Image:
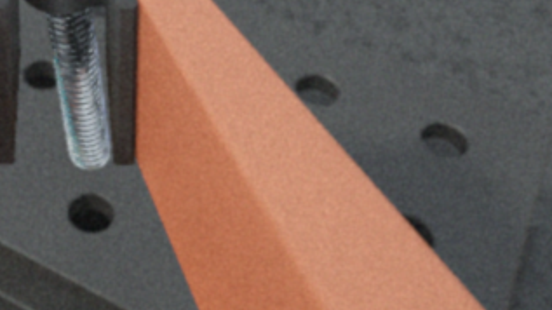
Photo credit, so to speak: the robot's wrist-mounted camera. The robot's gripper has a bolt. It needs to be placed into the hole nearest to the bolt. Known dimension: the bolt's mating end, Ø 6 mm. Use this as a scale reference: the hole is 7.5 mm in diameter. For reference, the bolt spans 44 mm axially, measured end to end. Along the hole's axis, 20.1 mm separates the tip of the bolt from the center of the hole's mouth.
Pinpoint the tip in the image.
[90, 153]
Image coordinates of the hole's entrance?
[91, 211]
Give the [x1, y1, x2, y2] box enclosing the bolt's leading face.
[70, 136, 110, 171]
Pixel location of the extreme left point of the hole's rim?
[67, 210]
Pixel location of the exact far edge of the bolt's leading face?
[90, 136]
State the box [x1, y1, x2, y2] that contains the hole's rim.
[68, 192, 114, 231]
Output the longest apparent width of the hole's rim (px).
46
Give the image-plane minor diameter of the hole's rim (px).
39
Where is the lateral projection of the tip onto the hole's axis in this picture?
[93, 128]
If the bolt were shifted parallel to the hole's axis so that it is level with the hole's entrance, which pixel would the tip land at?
[88, 236]
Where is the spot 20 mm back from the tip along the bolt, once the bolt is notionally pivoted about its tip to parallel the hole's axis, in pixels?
[92, 56]
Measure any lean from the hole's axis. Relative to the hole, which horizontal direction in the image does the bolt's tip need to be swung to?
Left
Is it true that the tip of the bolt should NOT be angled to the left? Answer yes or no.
no
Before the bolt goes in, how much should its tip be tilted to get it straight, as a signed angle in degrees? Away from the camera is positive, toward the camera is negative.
-8°
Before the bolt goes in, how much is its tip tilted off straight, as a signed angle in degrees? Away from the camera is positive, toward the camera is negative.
+8°
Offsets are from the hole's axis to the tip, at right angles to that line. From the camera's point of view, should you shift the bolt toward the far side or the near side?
The far side
